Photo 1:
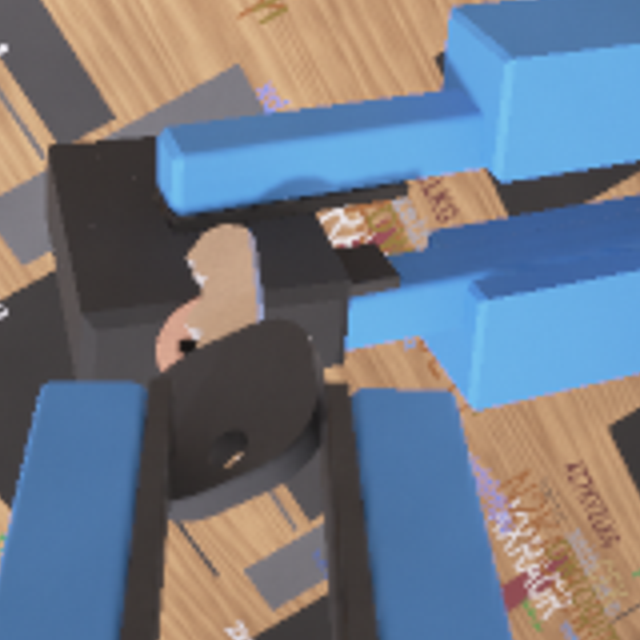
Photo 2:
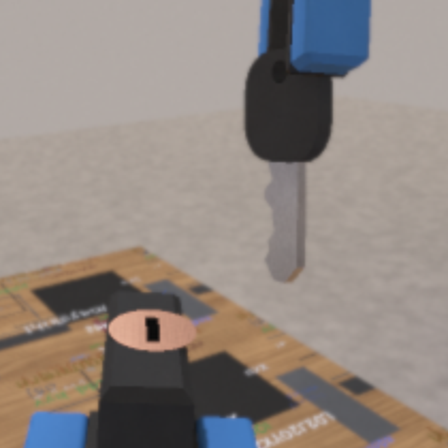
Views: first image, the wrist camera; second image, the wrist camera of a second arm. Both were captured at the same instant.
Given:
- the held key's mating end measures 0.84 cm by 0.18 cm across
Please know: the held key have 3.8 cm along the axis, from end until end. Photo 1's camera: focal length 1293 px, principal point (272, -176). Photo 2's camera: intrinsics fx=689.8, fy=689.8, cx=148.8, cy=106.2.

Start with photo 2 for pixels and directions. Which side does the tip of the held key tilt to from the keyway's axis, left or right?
Right
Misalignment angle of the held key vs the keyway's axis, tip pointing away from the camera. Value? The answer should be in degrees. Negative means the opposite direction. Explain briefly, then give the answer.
If it were straight, the held key would be seen about 69° from end-on
It's seen about 79° from end-on
Its rear end leans 79 - 69 = 10° away from the camera, so its tip points towards the camera
Final answer: -10
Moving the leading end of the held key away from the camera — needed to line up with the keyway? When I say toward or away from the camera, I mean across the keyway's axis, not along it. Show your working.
Photo 2: tip at (283, 281), keyway at (152, 329)
Photo 1: tip at (218, 234), keyway at (211, 342)
Let g be the gap along the axis, d the offset away from photo 2's camera, and s the offset to the right in photo 2
s ≈ 20.8 mm
In photo 2 it looks 8.6 mm out along the axis: 0.9 g + 0.43 d - 0.04 s = 8.6
In photo 1 it looks 4.7 mm across the axis (right is positive): -0.9 d + 0.43 s = 4.7
Solving: g = 8.2 mm, d = 4.7 mm
Final answer: No
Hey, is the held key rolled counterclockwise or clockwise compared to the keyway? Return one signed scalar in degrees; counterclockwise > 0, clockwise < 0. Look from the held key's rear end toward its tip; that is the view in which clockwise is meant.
28
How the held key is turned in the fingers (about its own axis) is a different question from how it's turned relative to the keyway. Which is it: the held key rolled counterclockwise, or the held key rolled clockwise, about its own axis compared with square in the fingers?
Counterclockwise
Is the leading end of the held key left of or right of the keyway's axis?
Right
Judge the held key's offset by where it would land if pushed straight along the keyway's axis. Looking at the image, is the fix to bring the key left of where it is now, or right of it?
The fix is to bring it left.
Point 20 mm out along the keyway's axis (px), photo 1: (251, 456)
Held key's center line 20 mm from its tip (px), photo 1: (226, 350)
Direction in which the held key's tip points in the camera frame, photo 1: [-0.08, -0.29, 0.95]
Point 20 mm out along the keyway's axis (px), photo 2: (157, 210)
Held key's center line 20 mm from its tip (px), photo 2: (284, 159)
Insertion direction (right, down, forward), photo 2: [-0.04, 0.99, 0.14]
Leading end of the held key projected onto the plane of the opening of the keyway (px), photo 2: (279, 328)
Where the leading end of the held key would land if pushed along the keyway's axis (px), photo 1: (202, 196)
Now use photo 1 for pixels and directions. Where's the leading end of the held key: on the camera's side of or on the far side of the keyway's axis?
Camera's side
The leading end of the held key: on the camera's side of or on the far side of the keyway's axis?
Camera's side
